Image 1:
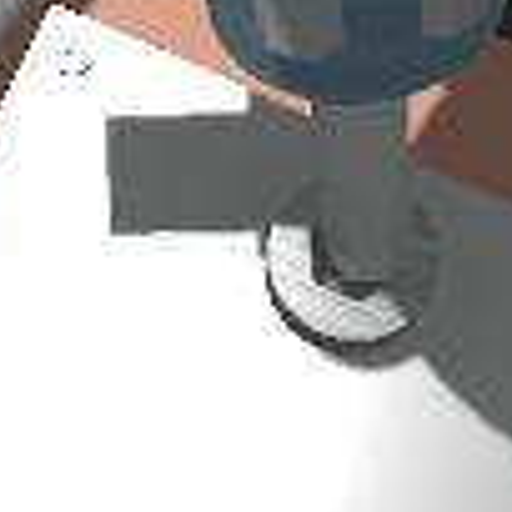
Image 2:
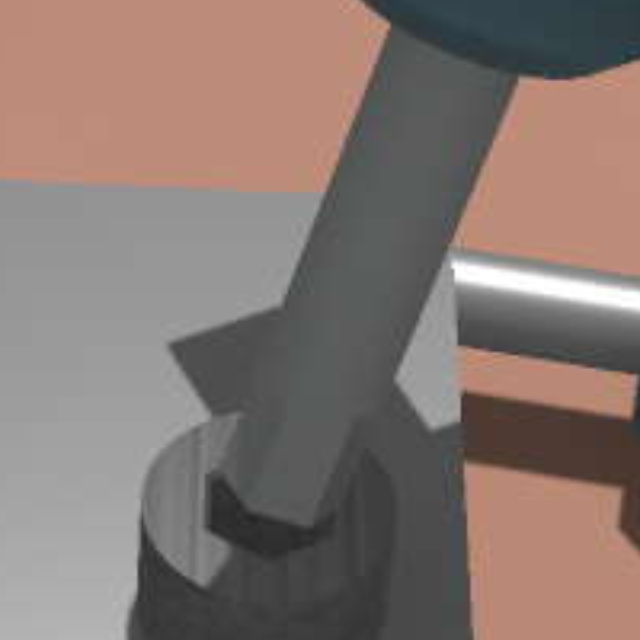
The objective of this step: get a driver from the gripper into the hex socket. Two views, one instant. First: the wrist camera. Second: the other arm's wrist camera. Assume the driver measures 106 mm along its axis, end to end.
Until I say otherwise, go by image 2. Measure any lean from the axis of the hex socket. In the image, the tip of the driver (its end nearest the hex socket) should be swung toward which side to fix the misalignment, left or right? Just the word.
right
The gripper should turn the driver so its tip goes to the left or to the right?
So the tip goes to the right.
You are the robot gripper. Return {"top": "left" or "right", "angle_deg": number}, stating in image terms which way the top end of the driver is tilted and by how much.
{"top": "right", "angle_deg": 15}
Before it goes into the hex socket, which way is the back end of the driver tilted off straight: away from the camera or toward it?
The back end is tilted 15° away from the camera.
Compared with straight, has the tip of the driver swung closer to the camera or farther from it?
closer
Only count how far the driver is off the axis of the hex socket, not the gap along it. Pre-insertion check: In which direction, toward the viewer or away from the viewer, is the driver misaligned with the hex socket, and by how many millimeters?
Toward the viewer, 1.2 mm
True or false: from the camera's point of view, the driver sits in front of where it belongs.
True
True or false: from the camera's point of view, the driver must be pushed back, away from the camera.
True
